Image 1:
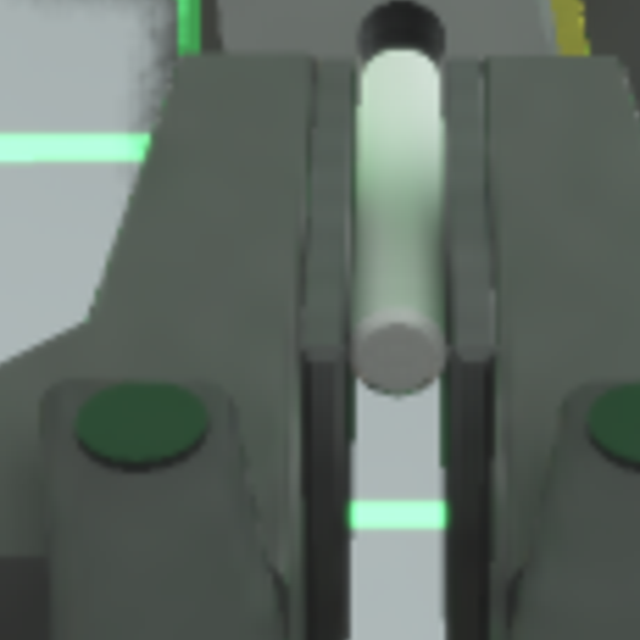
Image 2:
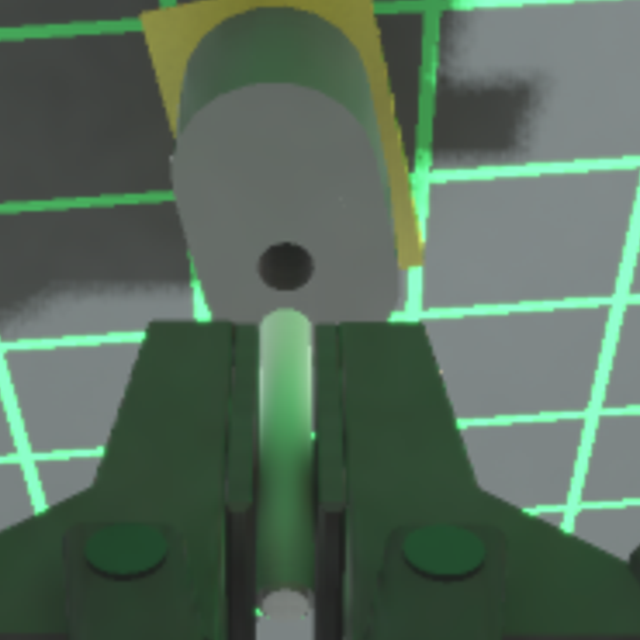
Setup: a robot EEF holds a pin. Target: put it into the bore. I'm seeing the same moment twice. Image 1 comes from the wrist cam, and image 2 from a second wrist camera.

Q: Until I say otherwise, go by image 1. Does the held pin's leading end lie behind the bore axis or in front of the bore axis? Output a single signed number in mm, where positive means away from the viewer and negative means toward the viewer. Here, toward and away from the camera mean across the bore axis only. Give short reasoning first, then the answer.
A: Image 1: tip at (400, 82), bore at (401, 40)
Image 2: tip at (285, 325), bore at (285, 267)
Let g be the gap along the axis, d the offset away from image 1's camera, and s the offset to the right in image 1
s ≈ 0.0 mm
In image 1 it looks 2.2 mm out along the axis: 0.44 g + 0.9 d = 2.2
In image 2 it looks 4.9 mm out along the axis: 0.51 g - 0.86 d = 4.9
Solving: g = 7.5 mm, d = -1.2 mm
Answer: -1.2
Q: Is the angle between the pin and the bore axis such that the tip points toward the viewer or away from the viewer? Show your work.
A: Tip at (400, 82)
30 mm back along its center line: (397, 345)
If it were straight, that would be at (398, 405)
The difference has a component of 58.1 px toward the viewer
At about 20.24 px/mm, that's 58.1 / 20.24 = 2.9 mm
Its back end leans asin(2.9 / 30) = 6° that way, so its tip points away from the viewer
Answer: away
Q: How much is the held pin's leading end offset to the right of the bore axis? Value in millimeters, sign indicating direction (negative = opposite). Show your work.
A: Tip at (400, 82), bore at (401, 40)
Gap along the axis ≈ 7.5 mm
Pushed straight in, it lands at (401, 20)
Its miss has a component of 0.2 px to the left
Scale that way ≈ 18.19 px/mm
Offset = 0.2 / 18.19 = 0.0 mm
Answer: 0.0
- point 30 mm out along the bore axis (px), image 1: (399, 334)
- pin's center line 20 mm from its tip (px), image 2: (285, 492)
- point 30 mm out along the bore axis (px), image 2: (284, 481)
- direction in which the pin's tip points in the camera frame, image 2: [-0.01, -0.60, 0.80]
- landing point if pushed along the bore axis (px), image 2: (285, 278)
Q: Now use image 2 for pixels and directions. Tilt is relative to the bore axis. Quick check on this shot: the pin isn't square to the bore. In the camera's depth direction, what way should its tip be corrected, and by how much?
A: Away from the camera, 5°
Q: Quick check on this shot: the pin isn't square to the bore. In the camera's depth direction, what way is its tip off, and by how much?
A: Toward the camera, 5°
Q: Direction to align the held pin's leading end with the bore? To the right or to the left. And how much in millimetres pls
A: 0.0 mm
